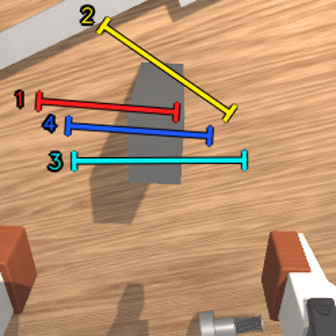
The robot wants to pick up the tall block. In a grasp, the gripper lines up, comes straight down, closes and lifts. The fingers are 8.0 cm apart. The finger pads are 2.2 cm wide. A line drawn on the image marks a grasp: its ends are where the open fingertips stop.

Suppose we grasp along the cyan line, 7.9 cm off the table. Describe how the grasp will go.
The fingers miss it, and close on air.
